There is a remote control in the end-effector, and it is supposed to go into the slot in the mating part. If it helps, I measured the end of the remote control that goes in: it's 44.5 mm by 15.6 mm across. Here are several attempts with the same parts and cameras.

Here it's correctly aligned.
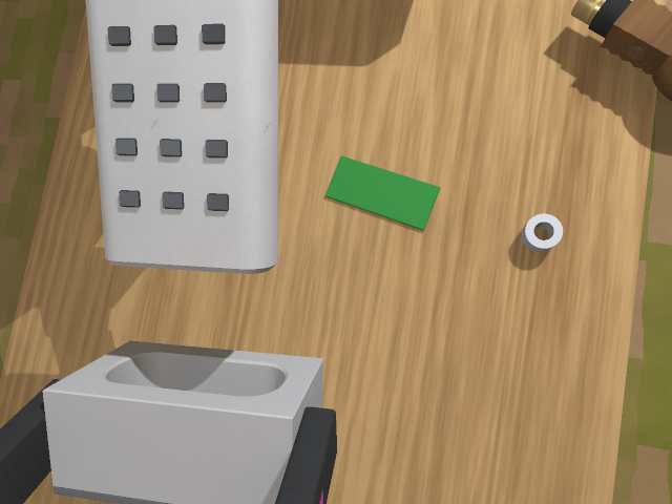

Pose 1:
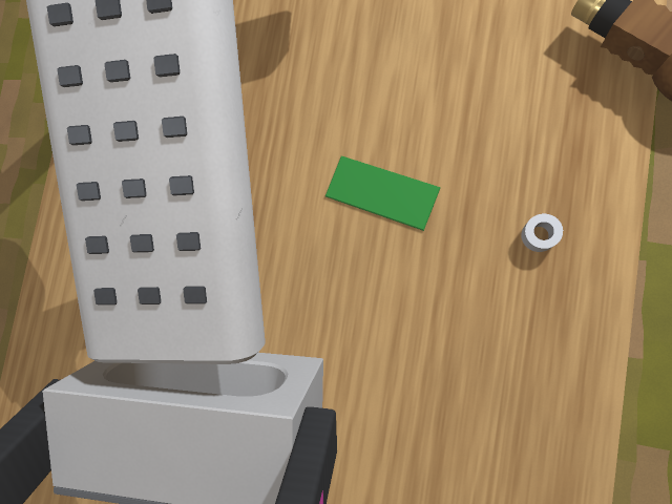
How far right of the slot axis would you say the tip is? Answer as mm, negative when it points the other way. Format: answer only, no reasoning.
-4.5
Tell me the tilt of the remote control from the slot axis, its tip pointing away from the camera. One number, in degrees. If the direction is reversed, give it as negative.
-2
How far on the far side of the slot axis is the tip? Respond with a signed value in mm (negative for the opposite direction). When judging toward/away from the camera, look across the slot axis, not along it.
-7.2
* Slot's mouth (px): (196, 372)
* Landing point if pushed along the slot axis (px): (179, 385)

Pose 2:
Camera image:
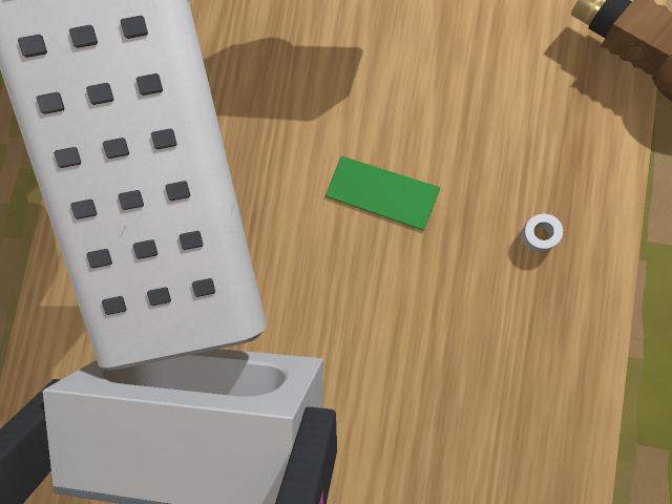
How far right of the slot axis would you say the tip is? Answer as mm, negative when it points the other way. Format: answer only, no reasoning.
-2.4
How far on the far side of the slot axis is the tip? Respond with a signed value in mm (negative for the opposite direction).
+1.8
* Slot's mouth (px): (196, 372)
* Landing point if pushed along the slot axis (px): (187, 370)
